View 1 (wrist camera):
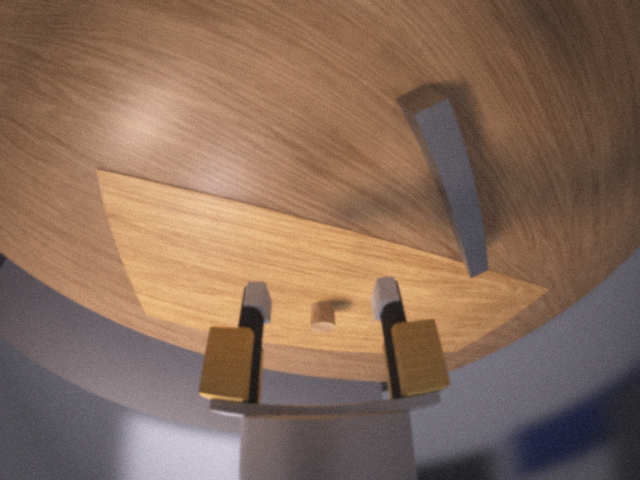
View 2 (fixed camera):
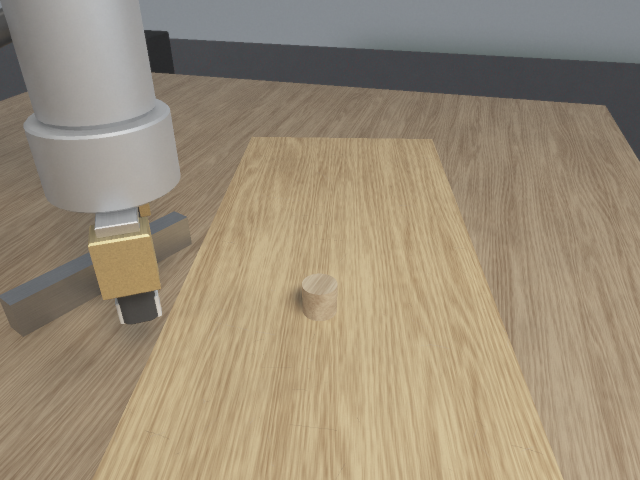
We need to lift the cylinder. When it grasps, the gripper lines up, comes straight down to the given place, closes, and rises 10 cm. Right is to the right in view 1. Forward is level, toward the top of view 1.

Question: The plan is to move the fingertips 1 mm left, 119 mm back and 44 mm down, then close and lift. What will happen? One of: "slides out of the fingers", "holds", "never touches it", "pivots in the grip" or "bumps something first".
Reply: holds

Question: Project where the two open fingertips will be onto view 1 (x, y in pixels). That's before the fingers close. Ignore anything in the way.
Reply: (290, 316) and (346, 314)
